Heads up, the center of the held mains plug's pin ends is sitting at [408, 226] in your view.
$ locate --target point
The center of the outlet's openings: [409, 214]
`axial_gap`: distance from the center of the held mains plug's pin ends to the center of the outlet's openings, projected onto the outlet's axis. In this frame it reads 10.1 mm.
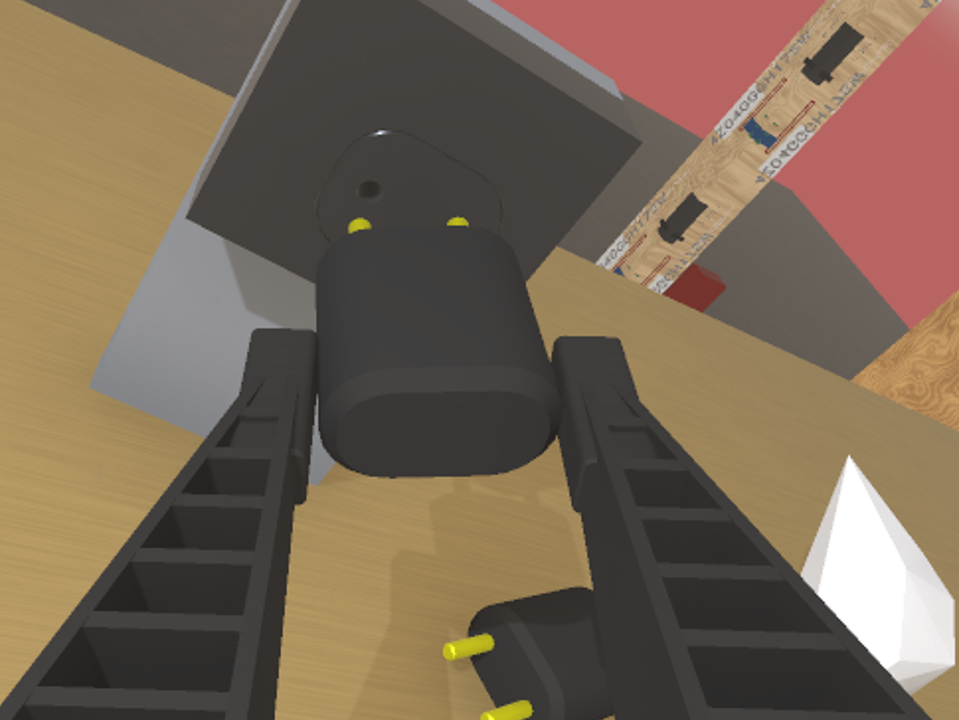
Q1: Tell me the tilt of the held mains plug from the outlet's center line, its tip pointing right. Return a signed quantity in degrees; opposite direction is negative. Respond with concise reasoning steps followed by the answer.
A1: Tip at [408, 226]
50 mm back along its center line: [436, 397]
If it were straight, that would be at [412, 387]
The difference has a component of 23.6 px right
At about 6.52 px/mm, that's 23.6 / 6.52 = 3.6 mm
Its tail end leans asin(3.6 / 50) = 4° that way, so its tip points left
Answer: -4
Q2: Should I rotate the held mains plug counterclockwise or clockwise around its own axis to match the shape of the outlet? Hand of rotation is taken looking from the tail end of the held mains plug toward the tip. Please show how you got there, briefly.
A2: Across its tip, its midline runs from [348, 227] to [467, 225]
Matched to the outlet, that would run from [357, 200] to [457, 250]
So it's rolled about 30° counterclockwise
Answer: Clockwise
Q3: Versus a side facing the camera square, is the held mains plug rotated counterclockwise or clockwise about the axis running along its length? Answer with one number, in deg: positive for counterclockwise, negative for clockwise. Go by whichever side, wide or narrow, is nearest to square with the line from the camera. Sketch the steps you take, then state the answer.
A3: Across its tip, its midline runs from [348, 227] to [467, 225]
Square to the camera, that would run from [349, 236] to [467, 215]
So it's rolled about 11° clockwise
Answer: -11
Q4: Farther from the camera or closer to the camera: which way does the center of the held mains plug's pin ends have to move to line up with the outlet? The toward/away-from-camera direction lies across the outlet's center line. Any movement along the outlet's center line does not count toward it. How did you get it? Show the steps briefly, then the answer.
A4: Tip at [408, 226], outlet at [409, 214]
Gap along the axis ≈ 10.1 mm
Pushed straight in, it lands at [407, 201]
Its miss has a component of 12.7 px closer to the camera
Scale that way ≈ 4.42 px/mm
Offset = 12.7 / 4.42 = 2.9 mm
Answer: Farther
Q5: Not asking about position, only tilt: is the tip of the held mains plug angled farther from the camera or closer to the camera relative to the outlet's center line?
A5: Closer
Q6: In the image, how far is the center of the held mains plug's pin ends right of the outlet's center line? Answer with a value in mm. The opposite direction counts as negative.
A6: -0.3
